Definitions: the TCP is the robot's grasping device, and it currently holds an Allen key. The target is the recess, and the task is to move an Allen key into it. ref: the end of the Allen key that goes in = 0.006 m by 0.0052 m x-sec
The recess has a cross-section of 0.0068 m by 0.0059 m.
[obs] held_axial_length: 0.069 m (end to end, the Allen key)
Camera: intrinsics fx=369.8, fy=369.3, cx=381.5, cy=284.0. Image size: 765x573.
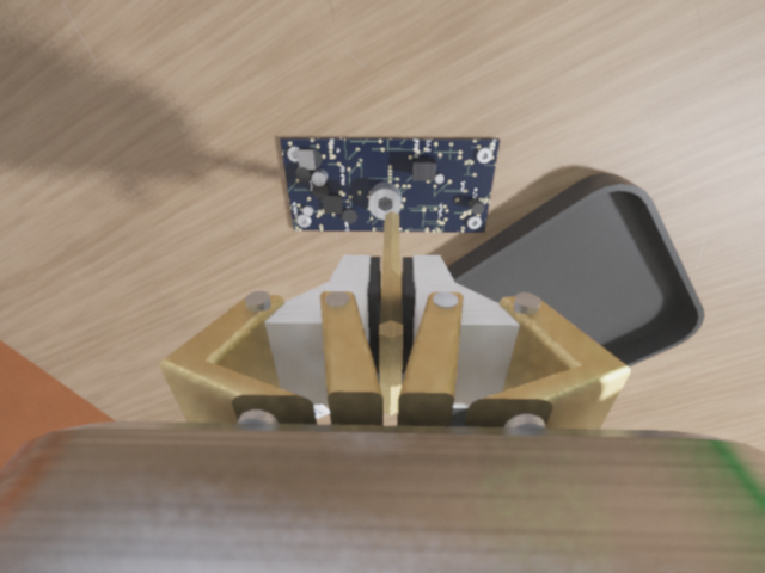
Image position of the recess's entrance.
(385, 204)
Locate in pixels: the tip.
(391, 217)
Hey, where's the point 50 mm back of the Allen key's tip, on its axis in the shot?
(391, 297)
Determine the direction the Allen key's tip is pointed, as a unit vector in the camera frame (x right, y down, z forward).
[0.03, -0.56, 0.83]
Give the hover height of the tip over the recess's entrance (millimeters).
11.0 mm
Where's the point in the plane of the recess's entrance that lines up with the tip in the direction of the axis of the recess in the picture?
(392, 206)
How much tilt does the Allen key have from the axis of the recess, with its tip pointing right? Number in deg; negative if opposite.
0.0
